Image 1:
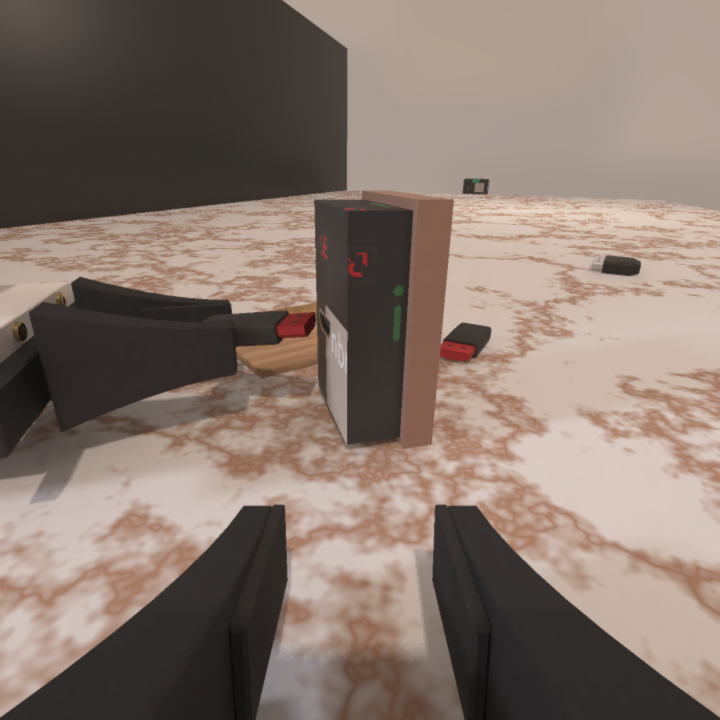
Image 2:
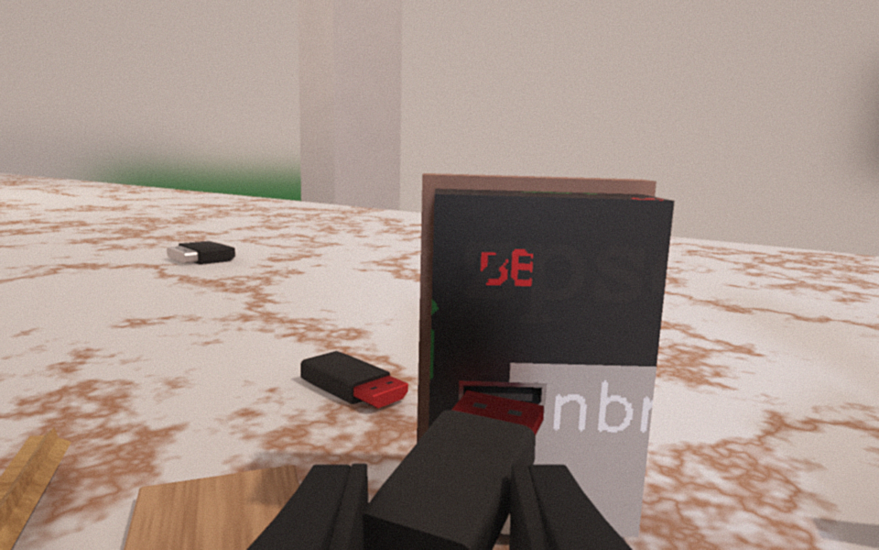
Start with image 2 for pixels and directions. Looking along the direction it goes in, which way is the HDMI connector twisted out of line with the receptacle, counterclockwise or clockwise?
It's twisted 1.6° counterclockwise out of line.

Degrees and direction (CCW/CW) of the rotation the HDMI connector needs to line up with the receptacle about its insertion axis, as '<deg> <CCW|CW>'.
1.6 CW

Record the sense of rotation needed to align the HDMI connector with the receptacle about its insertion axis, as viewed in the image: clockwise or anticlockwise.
clockwise

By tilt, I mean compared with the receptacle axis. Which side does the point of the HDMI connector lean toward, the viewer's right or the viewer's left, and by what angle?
The viewer's right, 25.0°

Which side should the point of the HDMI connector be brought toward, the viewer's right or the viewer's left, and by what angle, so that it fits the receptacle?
The viewer's left, 25.0°
